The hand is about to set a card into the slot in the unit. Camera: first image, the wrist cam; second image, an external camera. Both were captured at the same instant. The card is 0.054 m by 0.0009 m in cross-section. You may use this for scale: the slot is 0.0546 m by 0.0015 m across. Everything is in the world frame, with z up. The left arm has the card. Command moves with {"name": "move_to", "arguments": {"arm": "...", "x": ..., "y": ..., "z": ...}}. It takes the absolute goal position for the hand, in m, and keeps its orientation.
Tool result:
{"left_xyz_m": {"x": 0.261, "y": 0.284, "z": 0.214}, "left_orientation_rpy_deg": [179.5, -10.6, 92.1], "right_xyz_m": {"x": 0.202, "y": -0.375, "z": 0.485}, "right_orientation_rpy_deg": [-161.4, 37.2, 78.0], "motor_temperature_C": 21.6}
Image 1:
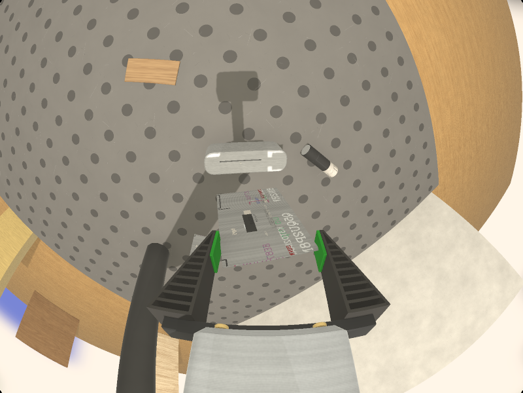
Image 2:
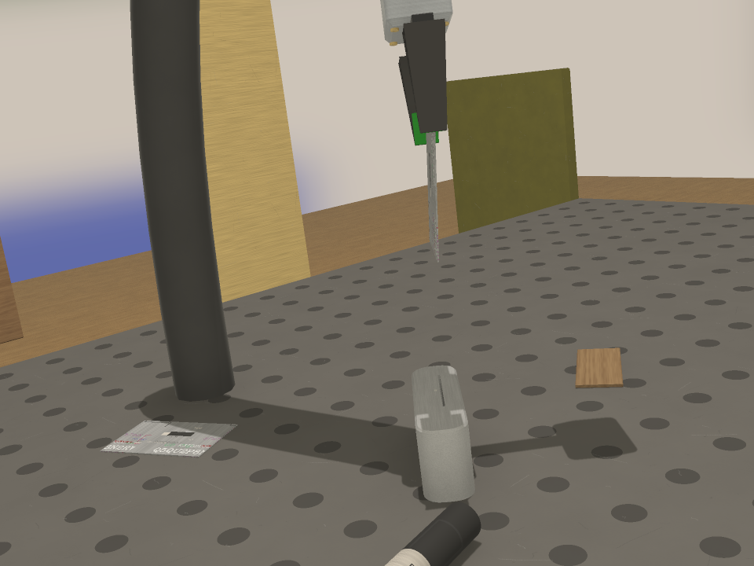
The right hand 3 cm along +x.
{"name": "move_to", "arguments": {"arm": "right", "x": 0.232, "y": -0.375, "z": 0.485}}

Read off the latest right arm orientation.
[-161.4, 37.2, 78.0]
